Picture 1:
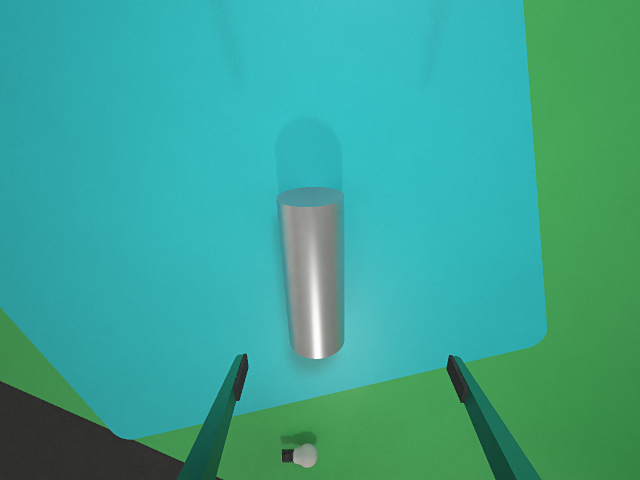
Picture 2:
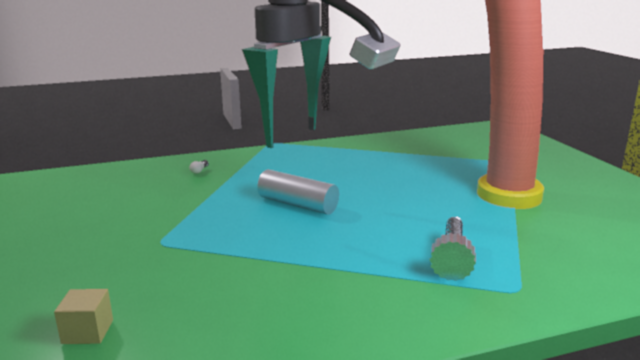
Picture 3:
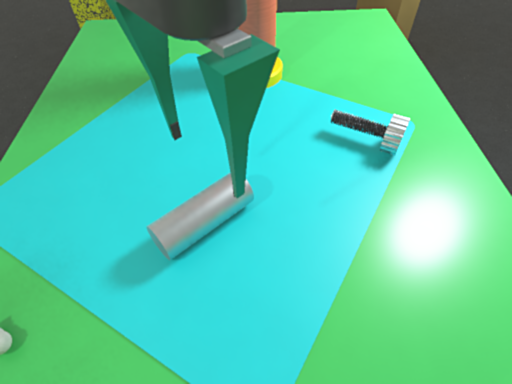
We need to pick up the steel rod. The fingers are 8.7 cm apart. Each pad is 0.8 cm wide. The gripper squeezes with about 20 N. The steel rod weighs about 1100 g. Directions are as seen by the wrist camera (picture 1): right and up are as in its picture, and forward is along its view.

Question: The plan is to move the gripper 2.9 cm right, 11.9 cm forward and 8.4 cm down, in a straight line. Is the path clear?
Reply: Yes

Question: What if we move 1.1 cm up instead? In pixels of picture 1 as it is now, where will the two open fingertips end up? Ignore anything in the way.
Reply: [248, 335] and [447, 336]

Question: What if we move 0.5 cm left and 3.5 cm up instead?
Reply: [235, 280] and [435, 281]

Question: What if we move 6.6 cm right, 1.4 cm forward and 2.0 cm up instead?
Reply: [390, 308] and [573, 309]
